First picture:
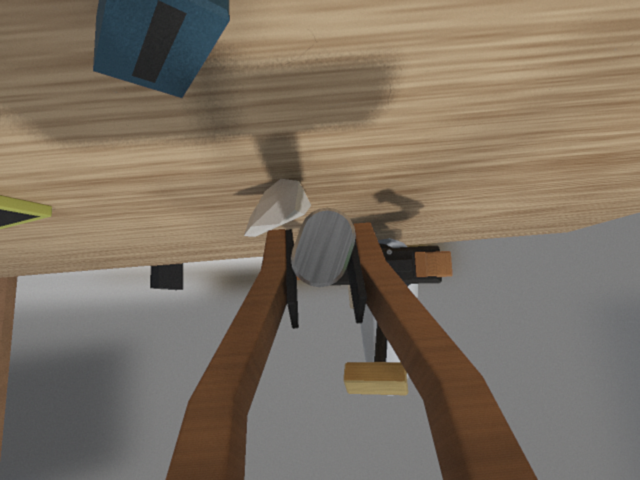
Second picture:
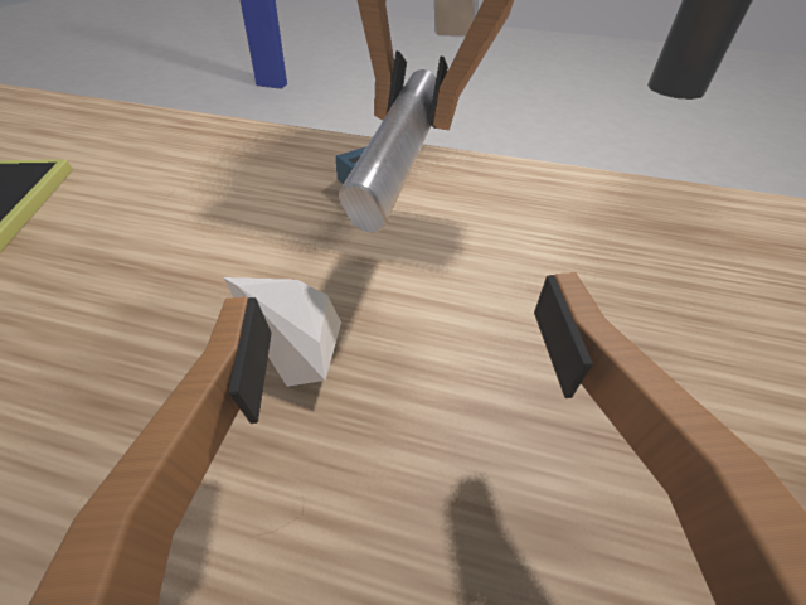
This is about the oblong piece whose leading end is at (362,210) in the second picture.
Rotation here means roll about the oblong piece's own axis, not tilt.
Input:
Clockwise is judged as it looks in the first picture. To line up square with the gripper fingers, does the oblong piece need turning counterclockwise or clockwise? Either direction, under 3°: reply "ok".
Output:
counterclockwise
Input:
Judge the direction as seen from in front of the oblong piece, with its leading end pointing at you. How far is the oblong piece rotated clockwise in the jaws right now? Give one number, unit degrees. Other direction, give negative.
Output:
-23
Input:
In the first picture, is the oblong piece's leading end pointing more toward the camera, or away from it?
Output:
away
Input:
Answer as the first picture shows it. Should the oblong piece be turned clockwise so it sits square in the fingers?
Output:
no
